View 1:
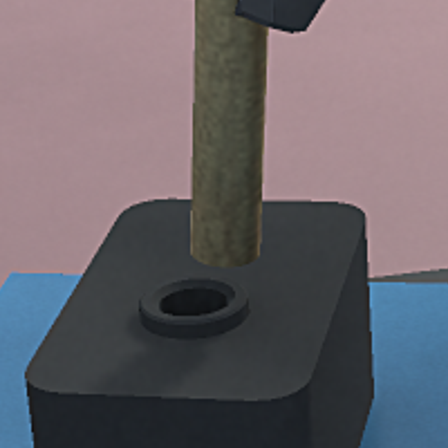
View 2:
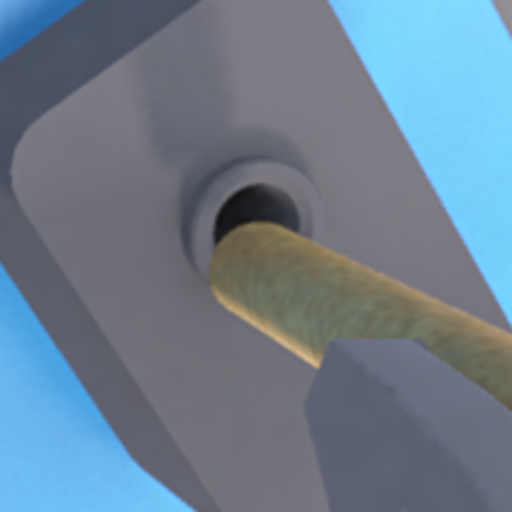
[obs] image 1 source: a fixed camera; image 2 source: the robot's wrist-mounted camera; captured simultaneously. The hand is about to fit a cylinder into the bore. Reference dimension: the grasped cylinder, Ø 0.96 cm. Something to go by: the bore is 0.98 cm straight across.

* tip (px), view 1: [225, 251]
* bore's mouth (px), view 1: [193, 297]
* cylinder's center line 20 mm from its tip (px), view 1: [229, 116]
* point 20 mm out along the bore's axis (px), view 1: [181, 164]
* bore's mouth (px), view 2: [261, 230]
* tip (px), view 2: [255, 268]
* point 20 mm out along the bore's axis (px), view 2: [380, 268]
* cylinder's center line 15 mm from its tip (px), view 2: [329, 310]
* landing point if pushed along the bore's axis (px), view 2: [217, 254]
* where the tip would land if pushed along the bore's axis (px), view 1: [228, 300]
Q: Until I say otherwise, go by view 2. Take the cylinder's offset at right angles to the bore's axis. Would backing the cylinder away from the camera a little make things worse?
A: No
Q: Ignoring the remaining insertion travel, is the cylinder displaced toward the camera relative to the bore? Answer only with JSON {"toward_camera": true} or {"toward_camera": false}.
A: {"toward_camera": true}
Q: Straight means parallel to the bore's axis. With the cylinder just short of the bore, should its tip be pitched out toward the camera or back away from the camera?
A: Out toward the camera
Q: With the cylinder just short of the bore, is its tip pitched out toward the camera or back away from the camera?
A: Back away from the camera
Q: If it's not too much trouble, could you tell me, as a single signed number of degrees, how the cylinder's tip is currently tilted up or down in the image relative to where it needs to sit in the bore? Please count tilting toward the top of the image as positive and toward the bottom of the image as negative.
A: +4°
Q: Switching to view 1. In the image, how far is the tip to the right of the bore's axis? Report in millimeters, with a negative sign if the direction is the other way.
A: 4.9
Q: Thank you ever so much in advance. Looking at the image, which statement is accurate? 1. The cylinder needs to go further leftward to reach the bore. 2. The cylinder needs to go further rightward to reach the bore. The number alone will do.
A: 1
